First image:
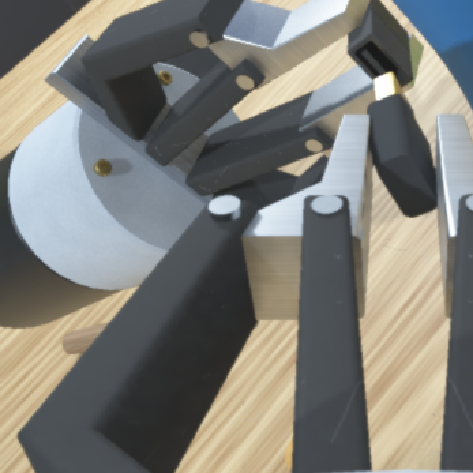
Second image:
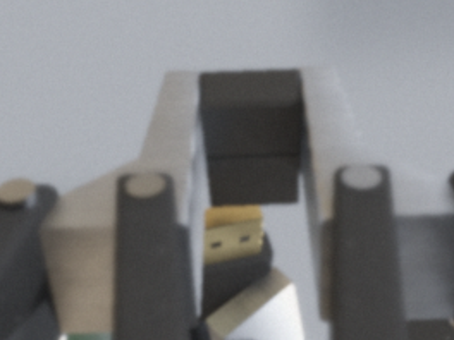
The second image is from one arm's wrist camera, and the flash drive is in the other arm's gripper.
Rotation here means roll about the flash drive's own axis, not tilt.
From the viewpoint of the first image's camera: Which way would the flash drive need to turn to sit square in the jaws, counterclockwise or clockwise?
clockwise
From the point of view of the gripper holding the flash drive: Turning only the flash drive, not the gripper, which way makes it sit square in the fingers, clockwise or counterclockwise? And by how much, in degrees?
clockwise, 24 degrees
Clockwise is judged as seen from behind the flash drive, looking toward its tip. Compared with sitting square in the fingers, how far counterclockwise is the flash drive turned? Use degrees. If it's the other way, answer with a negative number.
24
